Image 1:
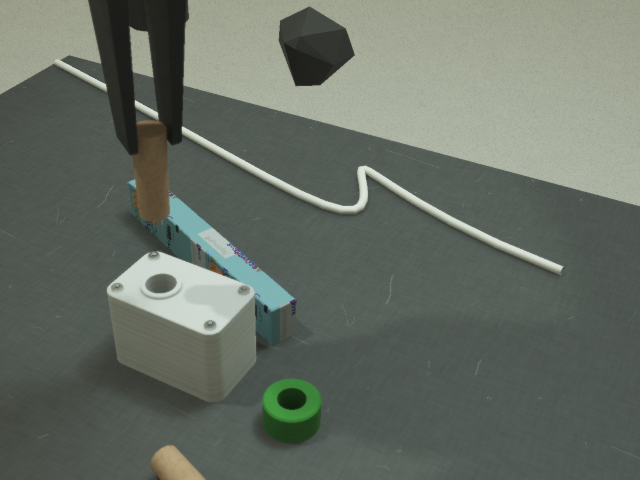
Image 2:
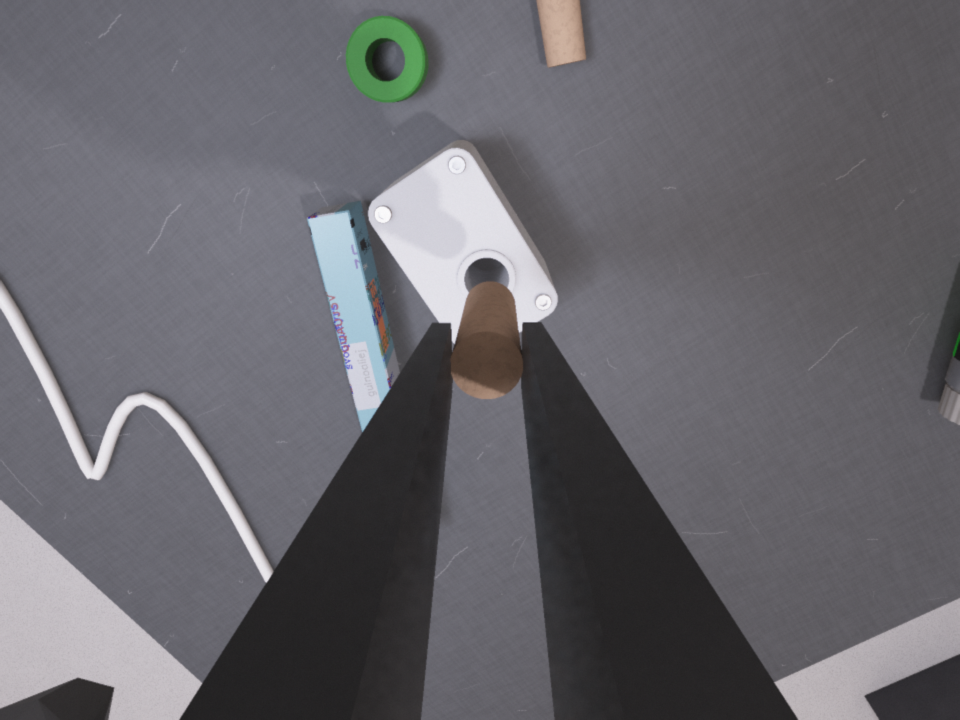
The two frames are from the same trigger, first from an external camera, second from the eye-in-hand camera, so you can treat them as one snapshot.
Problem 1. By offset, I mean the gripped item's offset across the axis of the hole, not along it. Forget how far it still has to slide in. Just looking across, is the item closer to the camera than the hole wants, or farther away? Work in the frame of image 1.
closer
